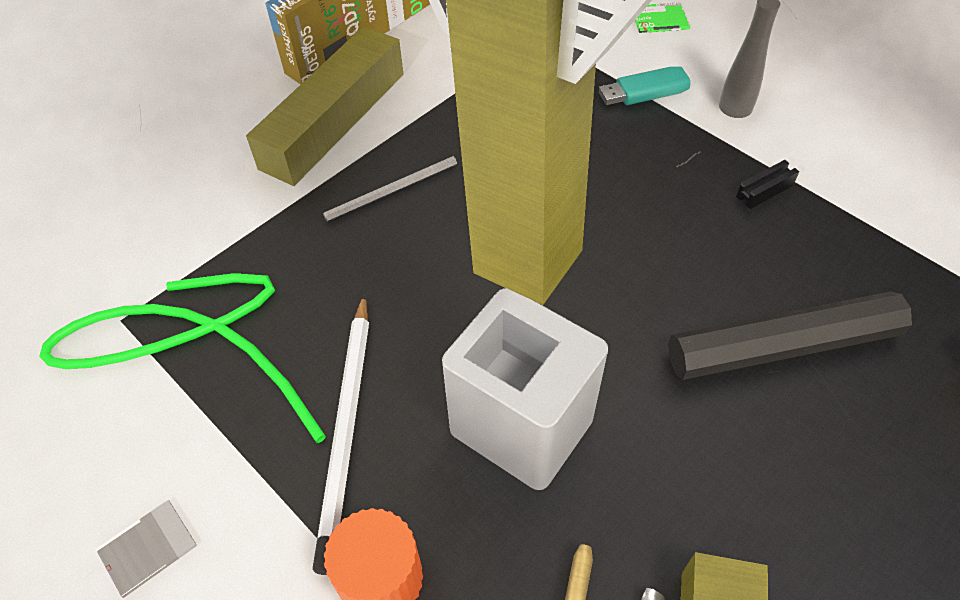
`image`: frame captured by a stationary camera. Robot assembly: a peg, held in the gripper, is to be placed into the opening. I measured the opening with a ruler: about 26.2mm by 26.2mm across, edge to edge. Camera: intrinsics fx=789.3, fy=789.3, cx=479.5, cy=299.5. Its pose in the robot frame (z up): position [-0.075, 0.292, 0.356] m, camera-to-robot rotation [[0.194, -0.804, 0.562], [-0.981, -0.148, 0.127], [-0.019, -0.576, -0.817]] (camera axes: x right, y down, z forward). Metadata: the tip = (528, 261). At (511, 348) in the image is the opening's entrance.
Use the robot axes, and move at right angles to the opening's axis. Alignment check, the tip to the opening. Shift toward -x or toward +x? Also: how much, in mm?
-x, 1 mm
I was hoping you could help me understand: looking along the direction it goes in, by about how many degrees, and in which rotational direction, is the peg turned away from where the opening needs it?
3° counterclockwise
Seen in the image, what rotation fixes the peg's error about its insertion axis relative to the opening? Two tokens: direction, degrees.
clockwise 3
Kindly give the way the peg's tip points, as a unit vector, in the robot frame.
[-0.02, -0.04, -1.00]
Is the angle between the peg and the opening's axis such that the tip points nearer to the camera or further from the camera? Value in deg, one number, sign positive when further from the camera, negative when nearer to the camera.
-1
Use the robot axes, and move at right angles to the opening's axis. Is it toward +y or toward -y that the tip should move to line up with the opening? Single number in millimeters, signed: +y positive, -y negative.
4
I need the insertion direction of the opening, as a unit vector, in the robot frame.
[0.00, 0.00, -1.00]
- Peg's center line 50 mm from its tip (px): (526, 144)
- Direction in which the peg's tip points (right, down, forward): [0.06, 0.60, 0.80]
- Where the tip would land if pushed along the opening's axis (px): (523, 348)
